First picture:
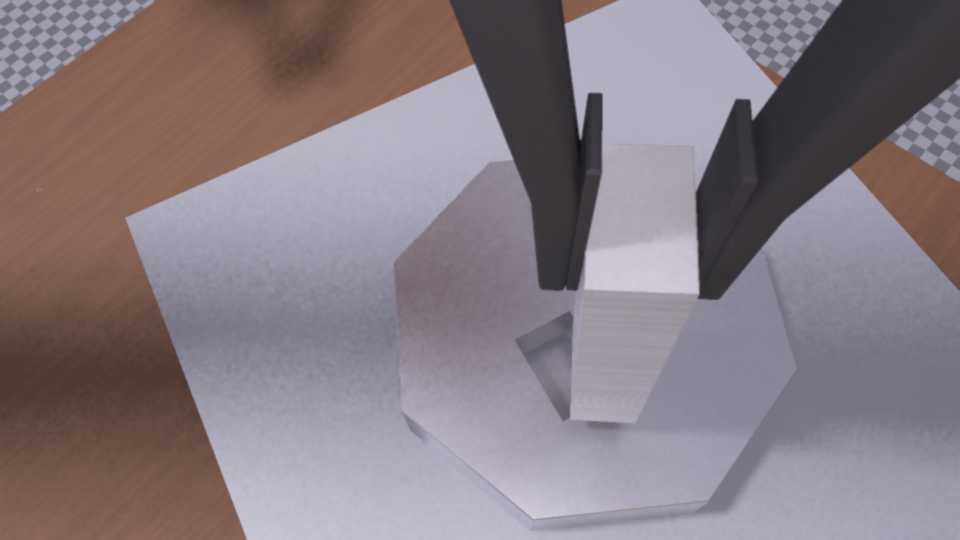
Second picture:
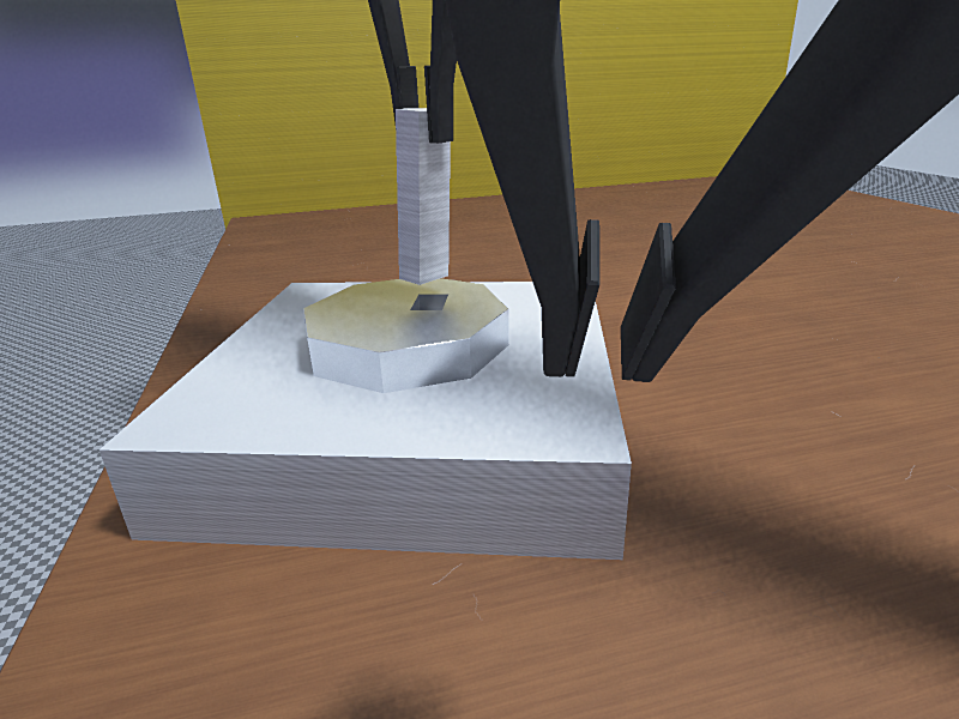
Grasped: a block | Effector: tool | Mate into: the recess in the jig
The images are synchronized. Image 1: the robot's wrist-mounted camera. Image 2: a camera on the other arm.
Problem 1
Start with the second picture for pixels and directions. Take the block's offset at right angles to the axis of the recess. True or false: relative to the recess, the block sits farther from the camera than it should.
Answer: True
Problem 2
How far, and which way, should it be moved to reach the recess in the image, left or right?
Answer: 2 mm right
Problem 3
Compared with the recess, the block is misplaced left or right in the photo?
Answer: Left
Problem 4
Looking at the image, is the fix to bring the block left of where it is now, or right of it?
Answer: The fix is to bring it right.
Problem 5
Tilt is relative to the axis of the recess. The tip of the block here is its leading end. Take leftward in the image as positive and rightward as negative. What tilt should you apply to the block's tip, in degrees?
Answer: -4°
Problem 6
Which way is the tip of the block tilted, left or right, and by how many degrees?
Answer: Left, 4 degrees
